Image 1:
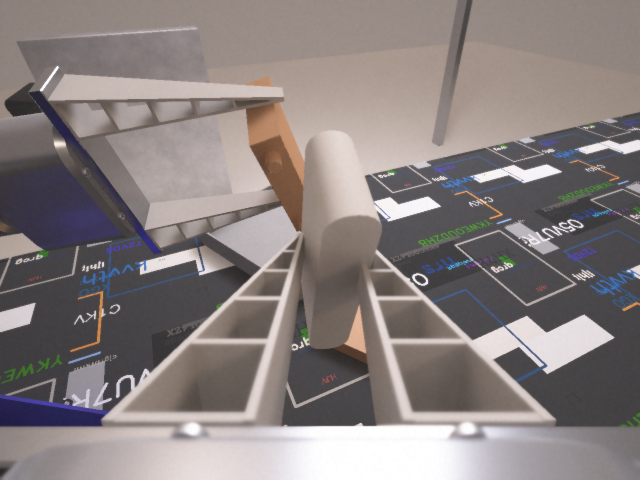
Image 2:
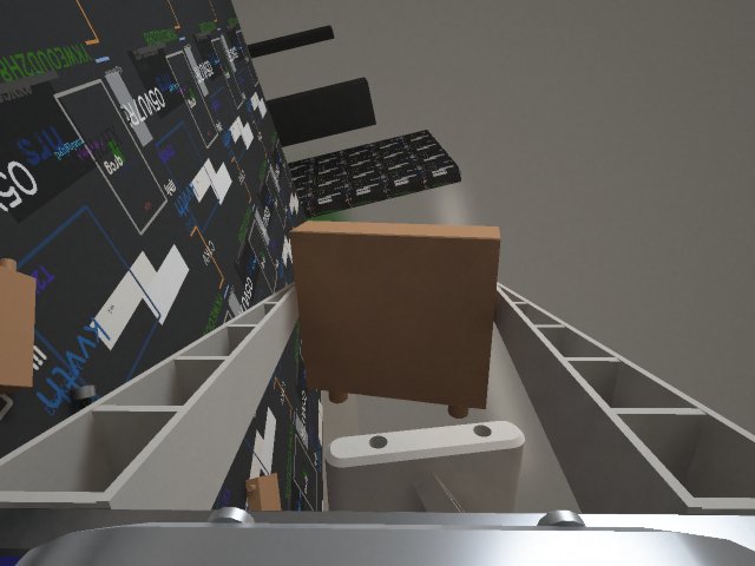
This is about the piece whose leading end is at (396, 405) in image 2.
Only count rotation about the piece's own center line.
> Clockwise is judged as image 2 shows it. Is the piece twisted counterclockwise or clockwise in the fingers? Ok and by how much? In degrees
11° clockwise

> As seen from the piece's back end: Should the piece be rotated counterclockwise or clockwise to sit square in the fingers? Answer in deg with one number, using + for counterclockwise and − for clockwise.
+11

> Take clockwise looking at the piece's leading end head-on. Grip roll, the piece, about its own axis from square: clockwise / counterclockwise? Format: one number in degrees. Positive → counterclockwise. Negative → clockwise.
+11

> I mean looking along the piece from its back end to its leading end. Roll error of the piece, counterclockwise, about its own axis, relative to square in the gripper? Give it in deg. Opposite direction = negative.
-11
